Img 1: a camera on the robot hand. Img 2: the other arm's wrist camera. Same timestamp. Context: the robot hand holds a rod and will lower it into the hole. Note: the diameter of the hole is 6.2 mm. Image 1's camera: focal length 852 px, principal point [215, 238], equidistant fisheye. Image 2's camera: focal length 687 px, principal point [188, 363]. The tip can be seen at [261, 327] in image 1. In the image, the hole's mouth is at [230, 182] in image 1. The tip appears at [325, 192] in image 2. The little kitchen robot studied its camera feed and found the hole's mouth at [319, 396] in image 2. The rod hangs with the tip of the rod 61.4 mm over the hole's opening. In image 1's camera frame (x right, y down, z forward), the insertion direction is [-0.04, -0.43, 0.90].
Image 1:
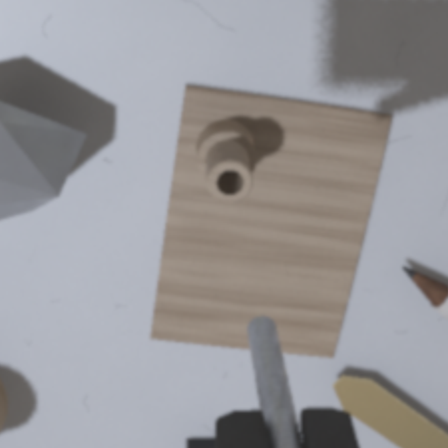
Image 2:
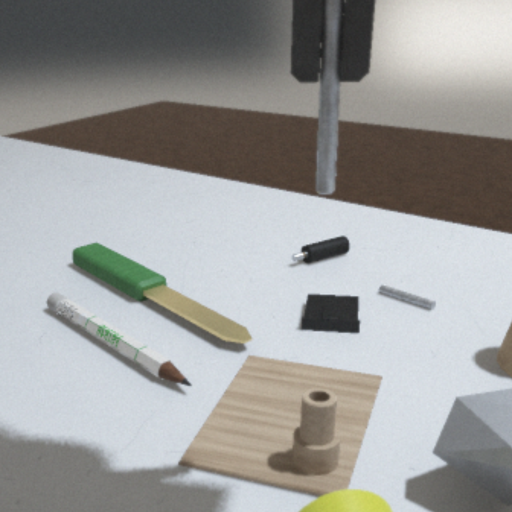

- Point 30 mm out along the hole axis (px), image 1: [238, 241]
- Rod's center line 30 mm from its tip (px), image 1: [283, 440]
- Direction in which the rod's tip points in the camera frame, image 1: [-0.05, -0.40, 0.91]
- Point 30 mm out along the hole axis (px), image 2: [325, 305]
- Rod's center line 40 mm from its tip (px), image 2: [333, 17]
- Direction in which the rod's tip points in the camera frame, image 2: [0.06, 0.85, 0.52]
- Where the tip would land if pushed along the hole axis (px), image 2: [313, 395]
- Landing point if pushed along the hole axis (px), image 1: [238, 182]
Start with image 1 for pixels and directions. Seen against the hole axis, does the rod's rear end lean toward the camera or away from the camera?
Toward
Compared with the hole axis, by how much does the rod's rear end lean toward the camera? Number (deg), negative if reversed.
1.8
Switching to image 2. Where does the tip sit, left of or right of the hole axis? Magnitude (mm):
Left, 1.8 mm
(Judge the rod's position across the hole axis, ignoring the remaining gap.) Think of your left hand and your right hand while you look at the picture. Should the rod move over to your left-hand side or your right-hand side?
It should move over to the right-hand side.
